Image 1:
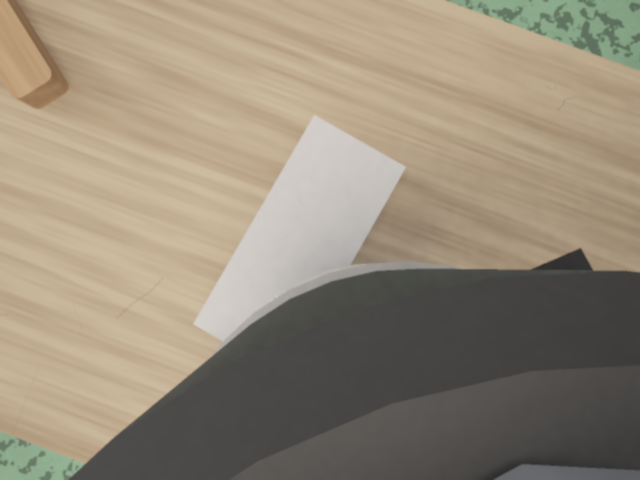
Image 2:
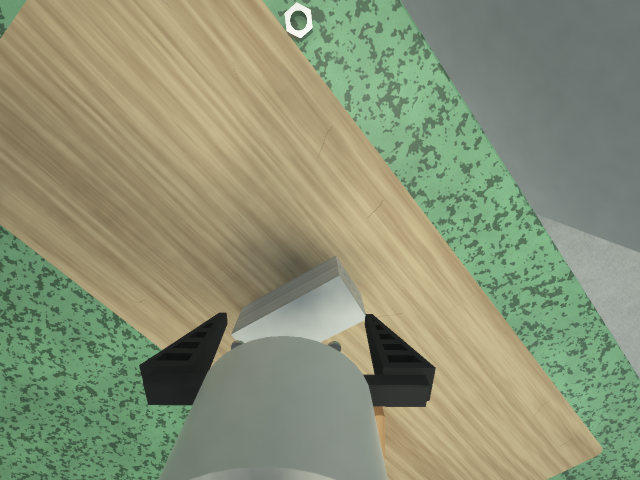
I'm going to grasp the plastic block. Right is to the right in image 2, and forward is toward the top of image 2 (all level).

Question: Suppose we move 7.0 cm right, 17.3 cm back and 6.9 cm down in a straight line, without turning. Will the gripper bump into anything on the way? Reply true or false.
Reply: false
